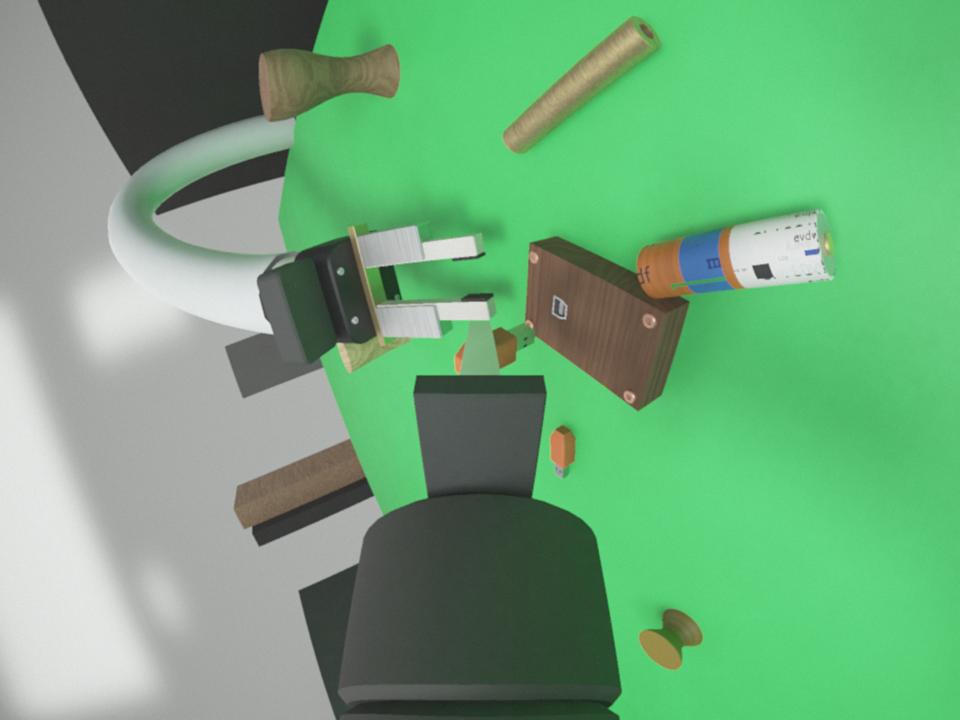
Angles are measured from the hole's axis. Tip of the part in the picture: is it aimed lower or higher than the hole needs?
higher
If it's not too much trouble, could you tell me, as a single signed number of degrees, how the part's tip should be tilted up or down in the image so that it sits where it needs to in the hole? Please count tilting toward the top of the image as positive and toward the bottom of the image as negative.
-3°
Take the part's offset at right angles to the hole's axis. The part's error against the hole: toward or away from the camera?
Toward
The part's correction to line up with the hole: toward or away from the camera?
Away
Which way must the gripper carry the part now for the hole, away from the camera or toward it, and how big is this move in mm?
Away from the camera, 4 mm.
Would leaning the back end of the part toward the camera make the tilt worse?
Yes
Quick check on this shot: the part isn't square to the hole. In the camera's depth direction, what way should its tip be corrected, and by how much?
Toward the camera, 3°
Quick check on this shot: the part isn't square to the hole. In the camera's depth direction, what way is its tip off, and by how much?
Away from the camera, 3°
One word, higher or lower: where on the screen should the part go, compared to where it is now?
higher
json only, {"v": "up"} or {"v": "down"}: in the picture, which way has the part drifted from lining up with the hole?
{"v": "down"}
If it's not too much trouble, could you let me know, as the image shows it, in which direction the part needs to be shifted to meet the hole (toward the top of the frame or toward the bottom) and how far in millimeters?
Toward the top of the frame, 6 mm
